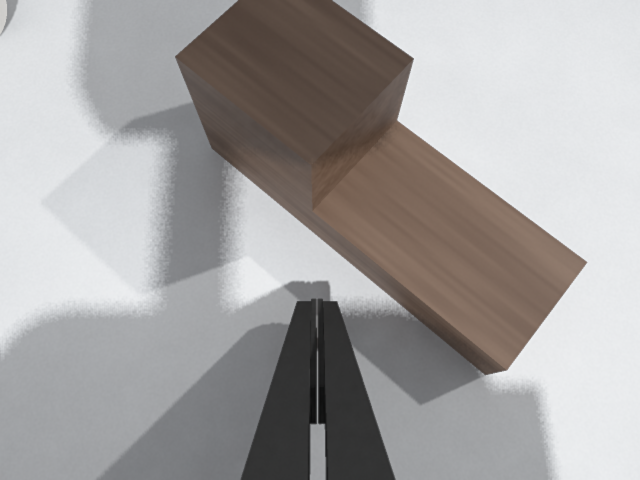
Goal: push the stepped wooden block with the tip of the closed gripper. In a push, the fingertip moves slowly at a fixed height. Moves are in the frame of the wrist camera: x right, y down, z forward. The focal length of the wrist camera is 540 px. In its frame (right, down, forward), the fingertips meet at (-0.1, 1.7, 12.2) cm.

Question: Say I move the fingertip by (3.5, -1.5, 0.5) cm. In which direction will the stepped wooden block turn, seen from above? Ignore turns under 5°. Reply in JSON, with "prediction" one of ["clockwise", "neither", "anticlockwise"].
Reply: {"prediction": "anticlockwise"}

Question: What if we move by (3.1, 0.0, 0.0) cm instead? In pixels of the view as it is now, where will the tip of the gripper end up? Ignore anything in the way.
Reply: (455, 315)
